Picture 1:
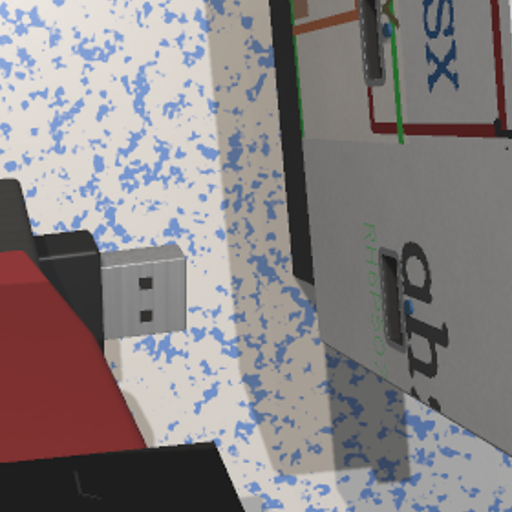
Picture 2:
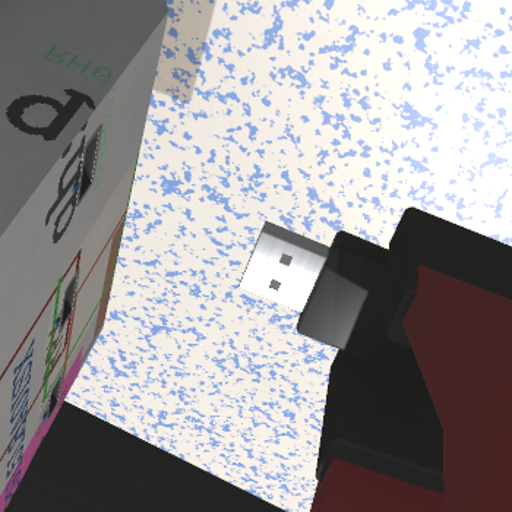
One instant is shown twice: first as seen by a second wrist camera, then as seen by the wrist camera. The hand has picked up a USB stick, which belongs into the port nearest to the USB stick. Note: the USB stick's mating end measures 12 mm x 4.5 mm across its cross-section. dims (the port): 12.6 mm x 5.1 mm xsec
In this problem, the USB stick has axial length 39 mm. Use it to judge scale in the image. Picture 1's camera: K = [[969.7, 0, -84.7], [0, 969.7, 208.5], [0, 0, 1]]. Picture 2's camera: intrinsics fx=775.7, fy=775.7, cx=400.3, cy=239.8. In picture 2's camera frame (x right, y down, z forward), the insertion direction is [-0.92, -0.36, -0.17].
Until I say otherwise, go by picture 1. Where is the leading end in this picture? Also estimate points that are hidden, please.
[182, 287]
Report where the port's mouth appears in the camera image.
[392, 299]
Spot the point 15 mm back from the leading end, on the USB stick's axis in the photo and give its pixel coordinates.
[76, 299]
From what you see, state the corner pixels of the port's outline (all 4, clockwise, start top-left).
[381, 253], [397, 258], [404, 347], [388, 339]
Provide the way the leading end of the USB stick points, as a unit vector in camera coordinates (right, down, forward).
[0.99, -0.12, -0.02]
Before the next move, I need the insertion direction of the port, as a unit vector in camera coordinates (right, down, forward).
[0.99, -0.12, -0.05]
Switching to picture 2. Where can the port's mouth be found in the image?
[88, 166]
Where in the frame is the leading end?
[251, 254]
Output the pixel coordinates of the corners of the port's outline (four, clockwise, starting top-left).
[99, 128], [91, 182], [78, 202], [86, 147]
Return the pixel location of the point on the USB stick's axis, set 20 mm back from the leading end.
[358, 297]
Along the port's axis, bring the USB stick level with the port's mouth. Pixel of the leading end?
[83, 190]
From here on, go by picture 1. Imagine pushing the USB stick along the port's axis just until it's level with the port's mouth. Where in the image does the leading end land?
[391, 263]
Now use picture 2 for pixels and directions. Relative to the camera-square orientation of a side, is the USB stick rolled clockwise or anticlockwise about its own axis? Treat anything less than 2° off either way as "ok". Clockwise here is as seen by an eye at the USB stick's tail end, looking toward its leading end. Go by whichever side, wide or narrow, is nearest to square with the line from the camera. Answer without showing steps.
anticlockwise
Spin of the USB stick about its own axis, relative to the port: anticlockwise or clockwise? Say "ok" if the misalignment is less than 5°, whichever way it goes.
clockwise
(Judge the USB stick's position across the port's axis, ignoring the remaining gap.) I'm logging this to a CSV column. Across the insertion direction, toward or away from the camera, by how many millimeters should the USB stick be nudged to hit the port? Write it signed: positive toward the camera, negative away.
3
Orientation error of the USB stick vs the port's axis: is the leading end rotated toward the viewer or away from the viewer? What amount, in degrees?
away, 1.2°
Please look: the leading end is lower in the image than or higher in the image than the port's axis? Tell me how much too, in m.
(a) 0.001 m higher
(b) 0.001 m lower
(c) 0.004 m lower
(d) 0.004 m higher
c
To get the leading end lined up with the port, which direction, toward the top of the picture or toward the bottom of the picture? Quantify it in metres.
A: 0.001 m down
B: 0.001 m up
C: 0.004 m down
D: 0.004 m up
D
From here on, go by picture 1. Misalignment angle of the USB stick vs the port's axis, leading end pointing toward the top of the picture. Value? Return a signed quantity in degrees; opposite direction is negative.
0.3
